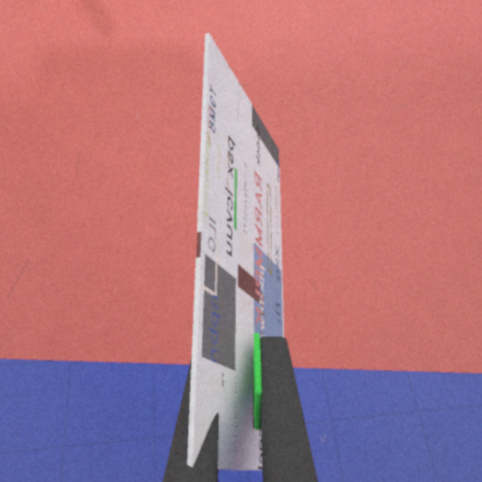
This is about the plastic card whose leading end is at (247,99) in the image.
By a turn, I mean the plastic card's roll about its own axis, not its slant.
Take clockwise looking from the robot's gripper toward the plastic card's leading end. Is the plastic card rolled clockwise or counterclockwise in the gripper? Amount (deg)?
20 deg counterclockwise
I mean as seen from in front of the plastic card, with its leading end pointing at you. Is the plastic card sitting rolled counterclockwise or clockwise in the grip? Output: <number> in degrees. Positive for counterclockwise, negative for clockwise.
-20
